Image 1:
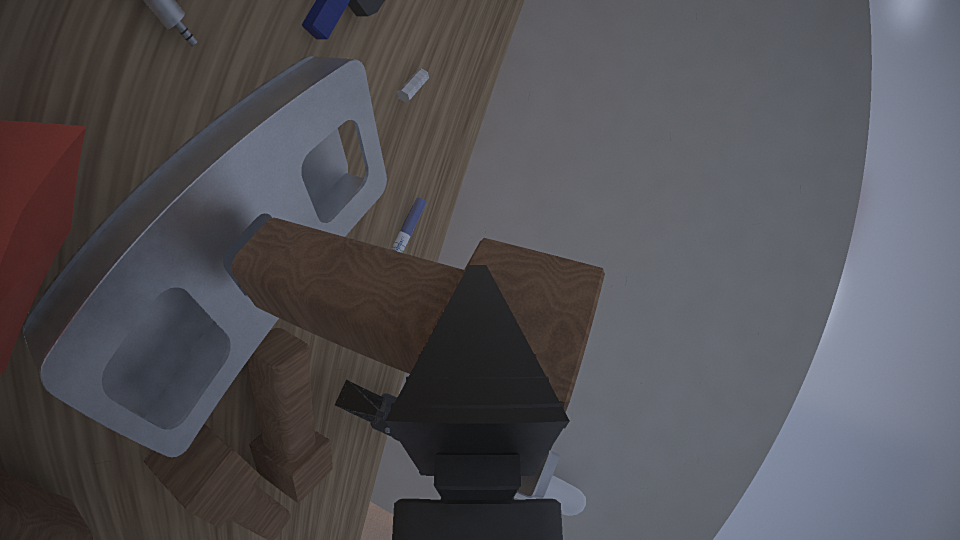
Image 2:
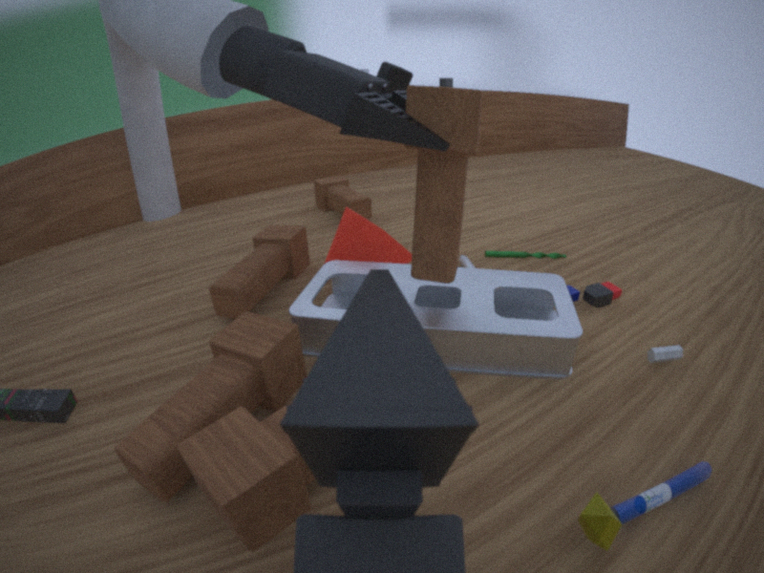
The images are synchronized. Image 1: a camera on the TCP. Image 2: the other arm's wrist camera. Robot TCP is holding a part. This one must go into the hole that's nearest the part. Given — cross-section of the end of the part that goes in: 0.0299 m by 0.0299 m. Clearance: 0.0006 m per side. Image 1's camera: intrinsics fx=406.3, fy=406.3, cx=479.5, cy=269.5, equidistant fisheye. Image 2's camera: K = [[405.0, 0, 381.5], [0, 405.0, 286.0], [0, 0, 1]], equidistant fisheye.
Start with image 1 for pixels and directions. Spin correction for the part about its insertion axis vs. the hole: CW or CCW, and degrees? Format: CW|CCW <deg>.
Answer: CCW 3
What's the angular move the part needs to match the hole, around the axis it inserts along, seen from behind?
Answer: 3 degrees counterclockwise
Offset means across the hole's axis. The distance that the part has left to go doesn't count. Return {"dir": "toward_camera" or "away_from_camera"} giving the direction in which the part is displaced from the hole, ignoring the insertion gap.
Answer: {"dir": "toward_camera"}
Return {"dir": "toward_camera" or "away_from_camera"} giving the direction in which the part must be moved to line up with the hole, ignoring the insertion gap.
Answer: {"dir": "away_from_camera"}
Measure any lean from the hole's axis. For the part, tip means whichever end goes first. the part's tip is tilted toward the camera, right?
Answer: no
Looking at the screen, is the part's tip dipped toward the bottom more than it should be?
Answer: Yes
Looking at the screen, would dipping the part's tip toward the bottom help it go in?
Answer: No
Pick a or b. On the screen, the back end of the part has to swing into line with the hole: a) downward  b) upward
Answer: a
